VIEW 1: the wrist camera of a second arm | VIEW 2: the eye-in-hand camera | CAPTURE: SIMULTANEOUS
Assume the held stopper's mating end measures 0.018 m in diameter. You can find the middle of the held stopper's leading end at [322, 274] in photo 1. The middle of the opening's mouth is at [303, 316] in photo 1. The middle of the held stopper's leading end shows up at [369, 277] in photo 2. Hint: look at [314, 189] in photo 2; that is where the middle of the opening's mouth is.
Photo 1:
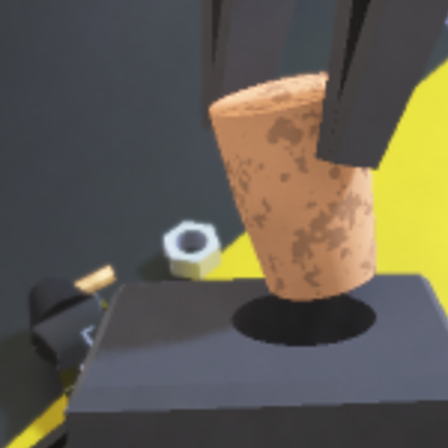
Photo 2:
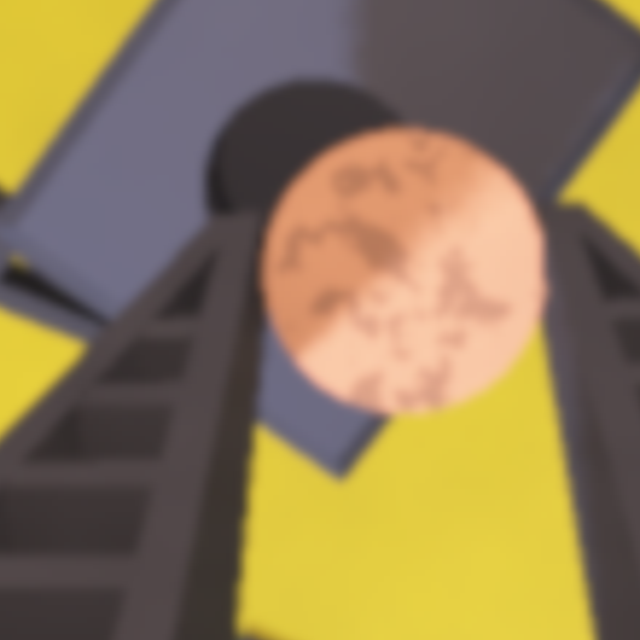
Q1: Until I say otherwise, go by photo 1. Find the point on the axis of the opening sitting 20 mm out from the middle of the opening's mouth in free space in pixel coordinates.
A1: [300, 163]
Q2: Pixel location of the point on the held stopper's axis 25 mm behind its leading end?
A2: [283, 96]
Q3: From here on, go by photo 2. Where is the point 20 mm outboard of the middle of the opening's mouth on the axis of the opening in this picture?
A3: [314, 221]
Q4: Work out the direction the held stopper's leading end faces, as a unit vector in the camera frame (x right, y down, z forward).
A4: [-0.09, 0.11, 0.99]
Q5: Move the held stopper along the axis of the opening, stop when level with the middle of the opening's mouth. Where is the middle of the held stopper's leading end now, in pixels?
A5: [368, 272]
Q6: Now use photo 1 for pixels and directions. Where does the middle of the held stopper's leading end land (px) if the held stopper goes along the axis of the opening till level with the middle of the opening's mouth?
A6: [322, 294]
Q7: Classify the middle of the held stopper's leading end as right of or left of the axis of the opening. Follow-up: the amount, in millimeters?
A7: right, 2.5 mm
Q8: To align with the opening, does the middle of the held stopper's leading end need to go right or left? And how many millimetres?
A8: left, 2.5 mm
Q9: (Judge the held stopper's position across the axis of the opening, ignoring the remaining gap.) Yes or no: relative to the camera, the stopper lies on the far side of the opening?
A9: Yes
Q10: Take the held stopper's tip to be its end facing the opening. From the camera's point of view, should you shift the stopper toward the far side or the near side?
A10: The near side
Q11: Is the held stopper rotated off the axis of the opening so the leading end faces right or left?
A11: right
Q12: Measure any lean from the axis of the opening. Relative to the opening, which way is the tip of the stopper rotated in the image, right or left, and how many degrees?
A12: Right, 10 degrees
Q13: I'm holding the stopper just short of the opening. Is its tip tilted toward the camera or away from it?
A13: Away from the camera.
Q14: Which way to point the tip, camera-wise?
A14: Toward the camera.
